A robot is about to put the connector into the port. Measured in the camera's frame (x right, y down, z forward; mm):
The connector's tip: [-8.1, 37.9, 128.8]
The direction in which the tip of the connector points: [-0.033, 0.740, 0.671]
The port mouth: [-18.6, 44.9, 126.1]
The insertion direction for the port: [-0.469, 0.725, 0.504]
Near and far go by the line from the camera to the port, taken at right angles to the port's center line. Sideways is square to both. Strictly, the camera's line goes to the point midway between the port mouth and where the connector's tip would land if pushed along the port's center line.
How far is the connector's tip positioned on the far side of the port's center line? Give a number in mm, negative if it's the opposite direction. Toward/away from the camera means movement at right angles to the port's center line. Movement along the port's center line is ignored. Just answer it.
8.8
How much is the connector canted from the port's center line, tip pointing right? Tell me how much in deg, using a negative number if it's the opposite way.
20
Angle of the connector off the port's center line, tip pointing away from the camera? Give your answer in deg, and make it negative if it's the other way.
19
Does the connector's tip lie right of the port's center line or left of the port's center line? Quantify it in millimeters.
4.0 mm right
